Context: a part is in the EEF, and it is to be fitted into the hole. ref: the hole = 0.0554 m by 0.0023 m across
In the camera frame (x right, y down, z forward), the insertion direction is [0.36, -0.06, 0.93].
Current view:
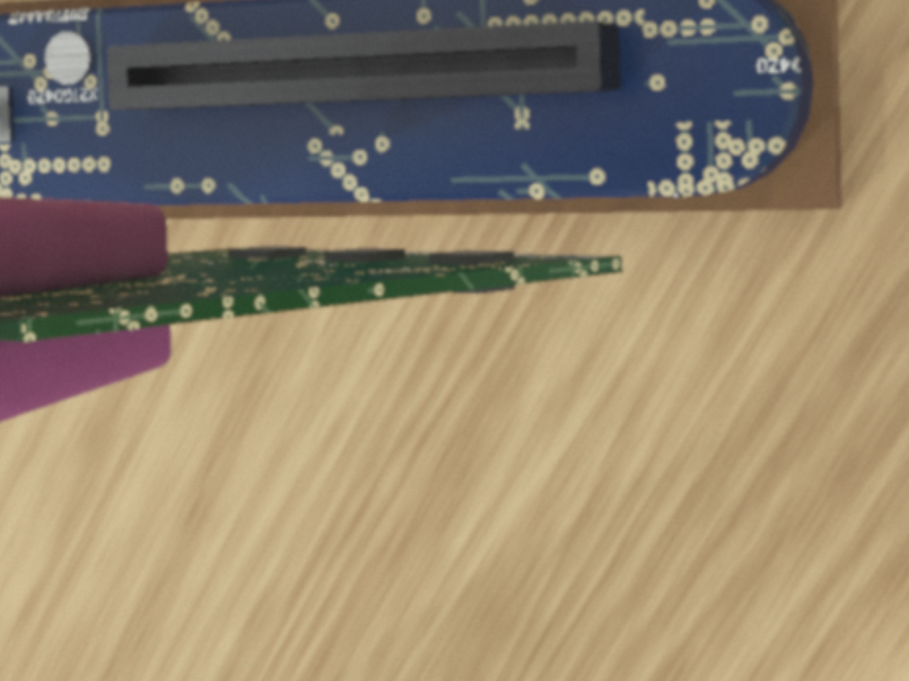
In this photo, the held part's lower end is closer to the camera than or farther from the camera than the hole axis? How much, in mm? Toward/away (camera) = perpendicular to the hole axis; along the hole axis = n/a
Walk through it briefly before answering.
Leading end at (414, 258), hole at (341, 67)
Gap along the axis ≈ 11.2 mm
Pushed straight in, it lands at (456, 251)
Its miss has a component of 103.4 px closer to the camera
Scale that way ≈ 8.27 px/mm
Offset = 103.4 / 8.27 = 12.5 mm
Answer: Closer, 12.5 mm

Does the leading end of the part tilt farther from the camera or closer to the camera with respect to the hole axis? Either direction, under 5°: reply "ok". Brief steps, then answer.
Leading end at (414, 258)
30 mm back along its center line: (189, 279)
If it were straight, that would be at (277, 283)
The difference has a component of 97.6 px farther from the camera
At about 9.67 px/mm, that's 97.6 / 9.67 = 10.1 mm
Its back end leans asin(10.1 / 30) = 20° that way, so its leading end points closer to the camera
Answer: Closer

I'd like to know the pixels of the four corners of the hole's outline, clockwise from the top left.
(126, 67), (575, 45), (576, 67), (127, 87)

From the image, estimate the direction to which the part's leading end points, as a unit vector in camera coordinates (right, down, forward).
[0.66, -0.06, 0.75]

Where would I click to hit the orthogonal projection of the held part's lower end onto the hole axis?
(294, 65)
